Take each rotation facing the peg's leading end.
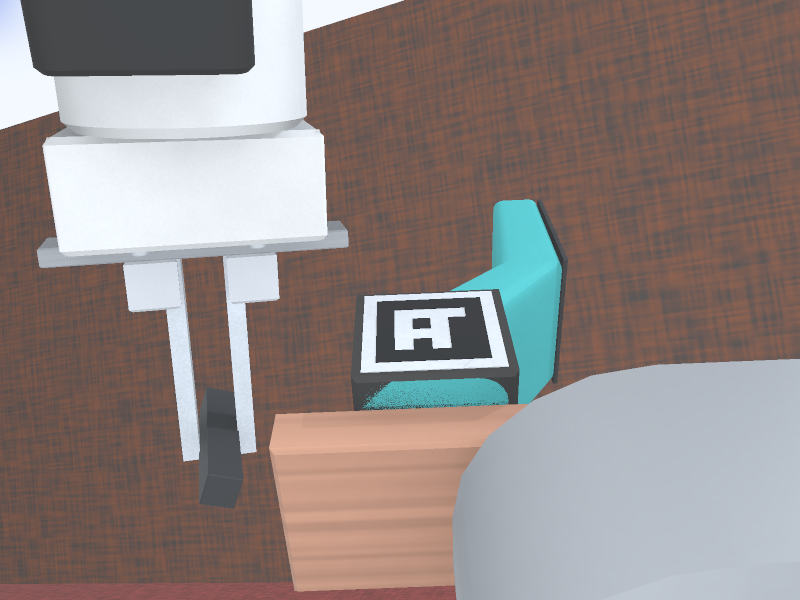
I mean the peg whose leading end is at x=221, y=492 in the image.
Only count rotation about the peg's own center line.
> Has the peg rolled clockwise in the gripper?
yes

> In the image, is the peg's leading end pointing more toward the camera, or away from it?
toward

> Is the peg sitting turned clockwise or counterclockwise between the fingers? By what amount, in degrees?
19° clockwise
